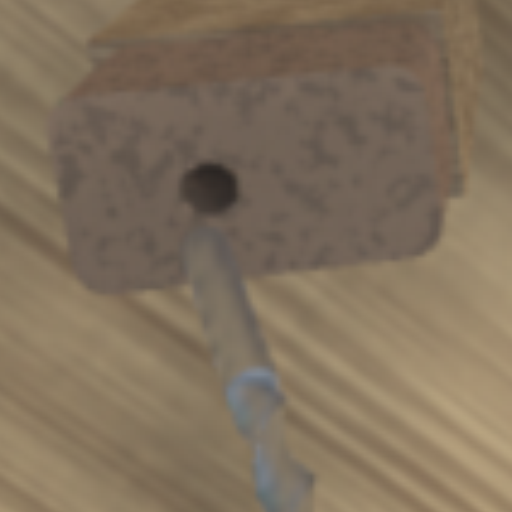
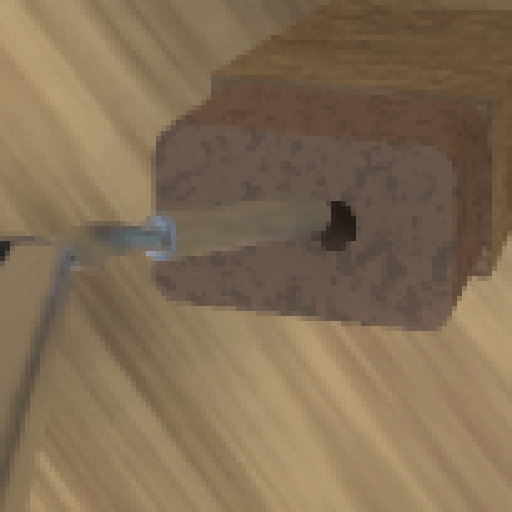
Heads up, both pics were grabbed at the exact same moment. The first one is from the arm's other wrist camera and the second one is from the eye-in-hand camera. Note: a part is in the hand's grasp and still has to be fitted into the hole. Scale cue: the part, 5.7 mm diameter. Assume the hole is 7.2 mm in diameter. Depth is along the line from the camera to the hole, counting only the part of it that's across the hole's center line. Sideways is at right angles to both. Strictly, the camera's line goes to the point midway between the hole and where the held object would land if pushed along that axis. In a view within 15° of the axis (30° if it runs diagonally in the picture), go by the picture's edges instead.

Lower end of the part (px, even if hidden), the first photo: (203, 244)
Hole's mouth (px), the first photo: (209, 189)
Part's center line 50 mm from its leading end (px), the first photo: (286, 485)
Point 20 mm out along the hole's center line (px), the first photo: (173, 247)
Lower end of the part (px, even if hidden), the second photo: (317, 212)
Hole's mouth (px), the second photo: (333, 225)
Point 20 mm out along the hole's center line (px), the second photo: (290, 276)
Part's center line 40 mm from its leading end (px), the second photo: (118, 243)
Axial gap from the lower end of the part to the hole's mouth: 7.9 mm
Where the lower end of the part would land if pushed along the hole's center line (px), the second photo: (333, 194)
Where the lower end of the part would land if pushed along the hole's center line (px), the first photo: (216, 221)
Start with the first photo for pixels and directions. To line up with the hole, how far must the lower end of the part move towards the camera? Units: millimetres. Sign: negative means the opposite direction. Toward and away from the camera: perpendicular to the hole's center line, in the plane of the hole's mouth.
3.6
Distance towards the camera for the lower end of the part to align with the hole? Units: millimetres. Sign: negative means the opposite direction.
3.6
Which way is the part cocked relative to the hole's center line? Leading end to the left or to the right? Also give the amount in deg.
Left, 21.7°
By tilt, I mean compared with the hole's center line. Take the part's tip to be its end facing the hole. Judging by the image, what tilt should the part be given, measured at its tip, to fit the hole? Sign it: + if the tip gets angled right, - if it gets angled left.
21.7°
